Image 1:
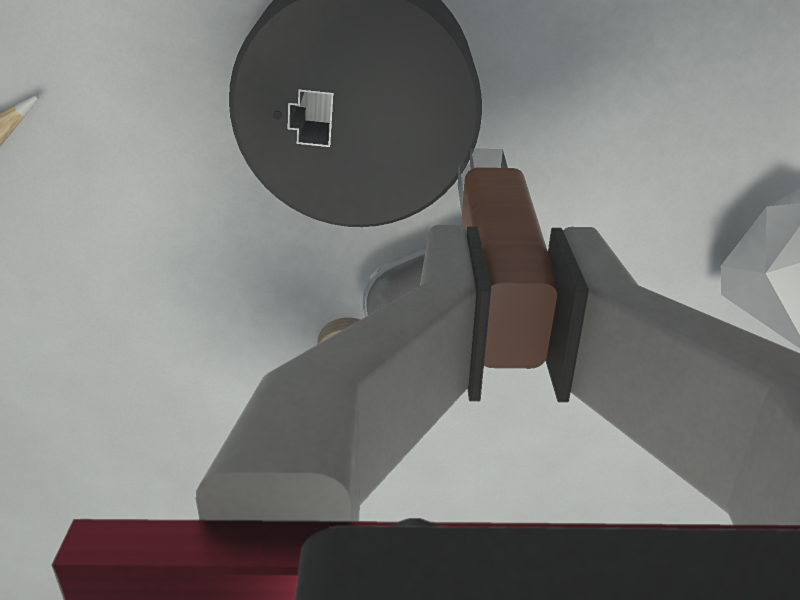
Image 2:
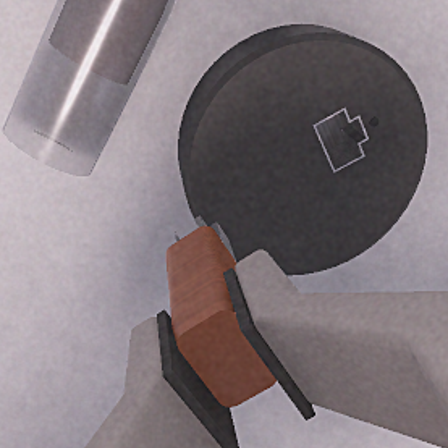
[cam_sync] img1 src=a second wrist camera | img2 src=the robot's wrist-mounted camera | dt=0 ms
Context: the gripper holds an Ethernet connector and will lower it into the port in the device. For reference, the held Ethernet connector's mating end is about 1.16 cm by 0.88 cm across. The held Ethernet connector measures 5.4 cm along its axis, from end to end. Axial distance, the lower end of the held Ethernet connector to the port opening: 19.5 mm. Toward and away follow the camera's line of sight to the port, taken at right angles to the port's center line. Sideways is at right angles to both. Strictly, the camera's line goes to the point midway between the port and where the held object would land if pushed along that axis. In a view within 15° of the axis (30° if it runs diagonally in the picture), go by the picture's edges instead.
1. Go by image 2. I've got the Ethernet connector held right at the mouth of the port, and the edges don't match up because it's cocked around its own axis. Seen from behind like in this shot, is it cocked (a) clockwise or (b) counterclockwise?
b
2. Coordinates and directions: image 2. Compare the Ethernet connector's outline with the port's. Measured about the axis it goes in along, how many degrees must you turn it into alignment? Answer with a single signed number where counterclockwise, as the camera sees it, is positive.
-5 degrees
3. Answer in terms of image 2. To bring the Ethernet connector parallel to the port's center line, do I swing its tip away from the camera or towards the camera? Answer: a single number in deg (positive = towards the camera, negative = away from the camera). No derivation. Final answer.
2
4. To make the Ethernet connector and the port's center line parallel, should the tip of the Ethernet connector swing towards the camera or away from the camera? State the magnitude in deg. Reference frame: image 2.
2 deg towards
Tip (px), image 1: (484, 174)
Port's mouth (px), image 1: (314, 118)
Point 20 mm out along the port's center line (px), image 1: (305, 151)
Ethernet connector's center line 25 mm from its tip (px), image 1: (496, 233)
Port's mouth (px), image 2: (339, 140)
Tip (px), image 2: (201, 243)
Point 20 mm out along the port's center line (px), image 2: (364, 163)
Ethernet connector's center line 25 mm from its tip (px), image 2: (211, 288)
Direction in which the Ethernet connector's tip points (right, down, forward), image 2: [0.03, -0.48, 0.88]
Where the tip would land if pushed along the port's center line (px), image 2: (194, 215)
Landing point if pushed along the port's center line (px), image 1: (476, 140)
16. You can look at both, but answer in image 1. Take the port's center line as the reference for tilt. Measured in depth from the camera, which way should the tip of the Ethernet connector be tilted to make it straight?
Away from the camera
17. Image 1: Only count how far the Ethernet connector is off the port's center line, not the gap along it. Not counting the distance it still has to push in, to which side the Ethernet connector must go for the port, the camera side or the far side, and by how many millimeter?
To the camera side, 4.9 mm.
